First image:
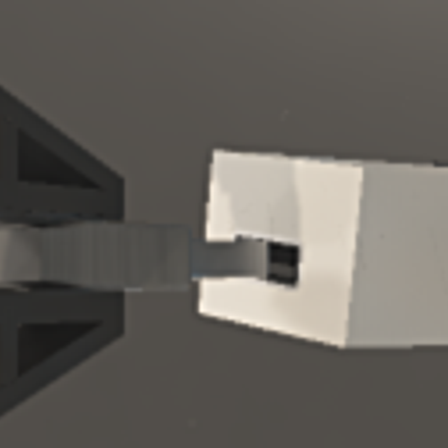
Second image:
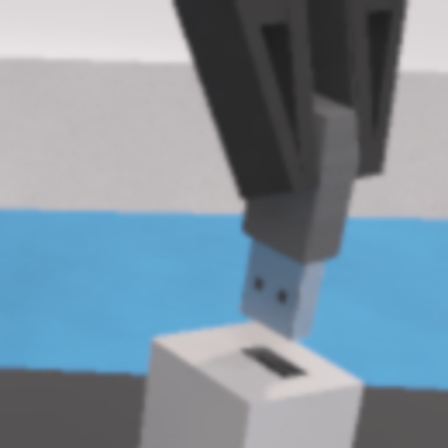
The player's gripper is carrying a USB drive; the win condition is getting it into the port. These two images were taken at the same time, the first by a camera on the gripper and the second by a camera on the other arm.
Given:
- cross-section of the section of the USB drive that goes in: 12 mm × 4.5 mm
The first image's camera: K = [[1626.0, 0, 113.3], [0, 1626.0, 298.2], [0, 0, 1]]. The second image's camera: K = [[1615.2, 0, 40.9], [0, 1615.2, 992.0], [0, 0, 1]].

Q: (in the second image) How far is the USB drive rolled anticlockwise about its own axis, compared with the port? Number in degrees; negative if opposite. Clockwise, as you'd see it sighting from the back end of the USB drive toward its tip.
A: 8
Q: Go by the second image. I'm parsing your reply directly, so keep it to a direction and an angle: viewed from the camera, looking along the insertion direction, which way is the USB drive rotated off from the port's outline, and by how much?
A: counterclockwise 8°
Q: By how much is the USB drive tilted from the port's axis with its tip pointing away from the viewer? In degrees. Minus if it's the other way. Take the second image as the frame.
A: 2
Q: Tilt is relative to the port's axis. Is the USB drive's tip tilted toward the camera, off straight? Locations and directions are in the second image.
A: No.
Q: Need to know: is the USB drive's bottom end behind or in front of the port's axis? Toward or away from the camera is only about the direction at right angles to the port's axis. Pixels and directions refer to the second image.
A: Behind
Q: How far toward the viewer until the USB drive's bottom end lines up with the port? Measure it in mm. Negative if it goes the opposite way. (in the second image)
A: 0.9
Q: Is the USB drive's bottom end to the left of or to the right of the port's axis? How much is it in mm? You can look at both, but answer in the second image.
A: Left, 0.7 mm
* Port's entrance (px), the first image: (265, 260)
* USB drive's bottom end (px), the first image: (238, 260)
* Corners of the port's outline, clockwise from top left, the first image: (235, 234), (301, 245), (297, 287), (231, 274)
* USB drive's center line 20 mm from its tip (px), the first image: (102, 257)
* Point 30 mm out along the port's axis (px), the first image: (69, 256)
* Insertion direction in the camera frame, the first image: [0.81, 0.00, 0.59]
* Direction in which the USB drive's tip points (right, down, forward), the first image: [0.84, 0.01, 0.54]
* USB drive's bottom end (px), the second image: (274, 324)
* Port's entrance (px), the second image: (273, 362)
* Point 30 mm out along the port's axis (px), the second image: (305, 155)
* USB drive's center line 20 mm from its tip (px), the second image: (299, 189)
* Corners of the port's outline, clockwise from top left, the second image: (236, 349), (263, 345), (310, 374), (283, 379)
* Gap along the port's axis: 5.4 mm
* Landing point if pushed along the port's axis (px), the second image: (268, 359)
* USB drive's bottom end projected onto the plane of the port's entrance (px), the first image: (271, 261)
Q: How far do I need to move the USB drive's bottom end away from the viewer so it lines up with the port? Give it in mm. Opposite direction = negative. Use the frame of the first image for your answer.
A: 1.2
